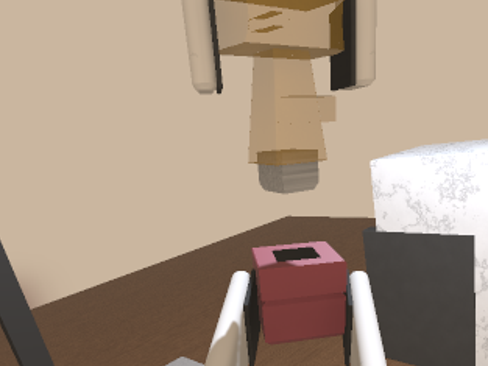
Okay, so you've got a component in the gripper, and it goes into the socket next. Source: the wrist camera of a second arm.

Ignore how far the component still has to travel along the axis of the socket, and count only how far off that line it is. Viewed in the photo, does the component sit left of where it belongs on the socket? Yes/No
Yes

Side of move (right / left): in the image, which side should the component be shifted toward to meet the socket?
Right

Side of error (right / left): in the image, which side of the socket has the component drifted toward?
Left

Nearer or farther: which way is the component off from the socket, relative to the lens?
Farther
